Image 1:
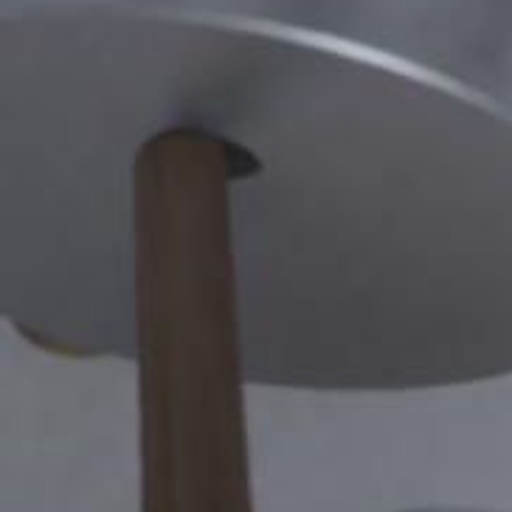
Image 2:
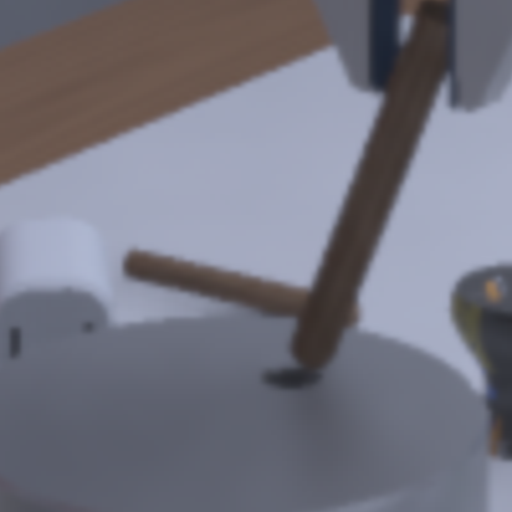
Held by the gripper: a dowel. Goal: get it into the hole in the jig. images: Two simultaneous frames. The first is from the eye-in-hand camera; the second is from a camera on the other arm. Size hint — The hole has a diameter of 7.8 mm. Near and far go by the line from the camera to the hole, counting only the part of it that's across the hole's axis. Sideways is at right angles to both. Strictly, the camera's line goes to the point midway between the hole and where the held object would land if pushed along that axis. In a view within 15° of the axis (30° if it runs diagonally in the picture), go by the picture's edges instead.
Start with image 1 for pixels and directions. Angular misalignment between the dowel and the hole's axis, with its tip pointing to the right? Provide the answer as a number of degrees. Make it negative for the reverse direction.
-19

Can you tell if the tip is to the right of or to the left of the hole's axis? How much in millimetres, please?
2.9 mm left

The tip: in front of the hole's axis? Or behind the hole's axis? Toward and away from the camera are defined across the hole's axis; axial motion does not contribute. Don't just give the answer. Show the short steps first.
Image 1: tip at (178, 137), hole at (209, 159)
Image 2: tip at (306, 363), hole at (290, 376)
Let g be the gap along the axis, d the offset away from image 1's camera, and s the offset to the right in image 1
s ≈ -2.9 mm
In image 1 it looks -1.2 mm out along the axis: 0.86 g + 0.51 d + 0.01 s = -1.2
In image 2 it looks 2.2 mm across the axis (right is positive): -0.96 d + 0.27 s = 2.2
Solving: g = 0.5 mm, d = -3.1 mm
=> In front
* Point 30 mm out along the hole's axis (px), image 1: (48, 473)
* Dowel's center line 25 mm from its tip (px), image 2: (362, 219)
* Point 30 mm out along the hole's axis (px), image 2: (289, 166)
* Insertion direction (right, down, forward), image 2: [0.02, 0.96, 0.29]
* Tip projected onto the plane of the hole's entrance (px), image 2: (306, 366)
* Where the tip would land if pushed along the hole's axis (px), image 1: (180, 133)

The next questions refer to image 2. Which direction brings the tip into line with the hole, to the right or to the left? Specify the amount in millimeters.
2.1 mm left

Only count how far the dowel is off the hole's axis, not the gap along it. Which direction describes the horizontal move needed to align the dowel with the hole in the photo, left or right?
Left

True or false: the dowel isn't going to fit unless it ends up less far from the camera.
True
